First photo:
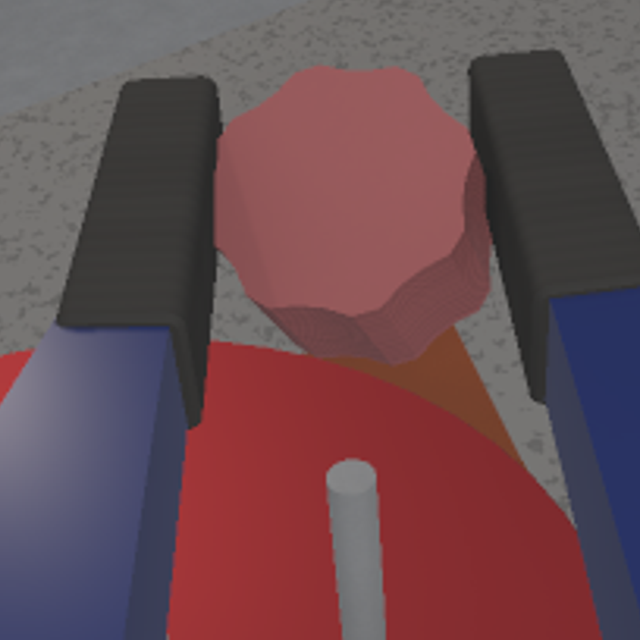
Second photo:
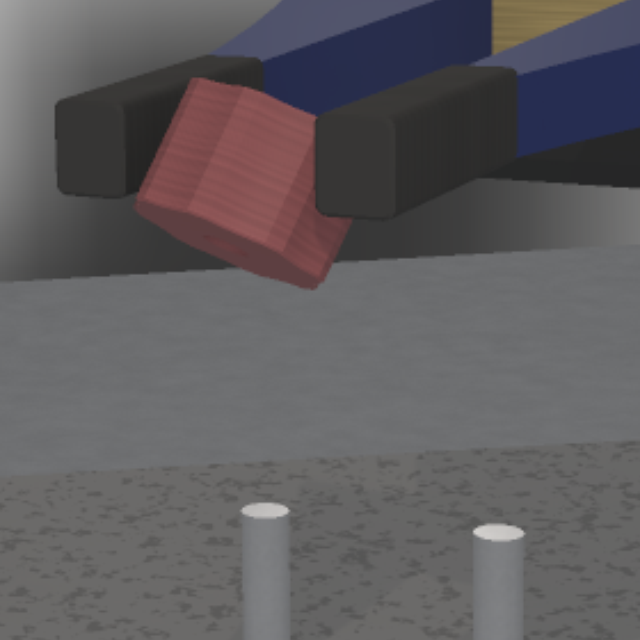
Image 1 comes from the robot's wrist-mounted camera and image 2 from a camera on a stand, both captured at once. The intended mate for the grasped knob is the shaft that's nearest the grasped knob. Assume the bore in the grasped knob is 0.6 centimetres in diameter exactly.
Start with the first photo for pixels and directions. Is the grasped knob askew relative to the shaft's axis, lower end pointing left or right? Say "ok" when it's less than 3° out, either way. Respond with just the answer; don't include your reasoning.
Right

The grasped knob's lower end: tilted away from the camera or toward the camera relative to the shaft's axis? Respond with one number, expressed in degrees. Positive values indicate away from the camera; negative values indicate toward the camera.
+31

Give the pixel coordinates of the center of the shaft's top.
(351,476)

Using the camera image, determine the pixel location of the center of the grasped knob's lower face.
(376,248)

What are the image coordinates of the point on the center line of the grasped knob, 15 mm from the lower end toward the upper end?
(338,188)

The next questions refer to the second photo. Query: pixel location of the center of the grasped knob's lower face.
(225,245)

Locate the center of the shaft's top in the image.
(265,510)

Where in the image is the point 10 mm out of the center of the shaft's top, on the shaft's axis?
(264,431)

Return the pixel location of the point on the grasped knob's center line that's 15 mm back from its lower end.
(278,132)

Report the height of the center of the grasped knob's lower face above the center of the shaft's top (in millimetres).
33 mm

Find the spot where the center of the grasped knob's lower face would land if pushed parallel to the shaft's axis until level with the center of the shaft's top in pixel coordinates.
(230,506)

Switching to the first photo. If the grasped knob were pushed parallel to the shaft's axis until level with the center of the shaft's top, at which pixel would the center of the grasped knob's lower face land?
(388,470)

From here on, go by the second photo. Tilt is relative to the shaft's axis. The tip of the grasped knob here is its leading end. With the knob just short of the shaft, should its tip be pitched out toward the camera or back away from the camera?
Back away from the camera

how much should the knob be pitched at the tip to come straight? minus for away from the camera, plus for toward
-23°
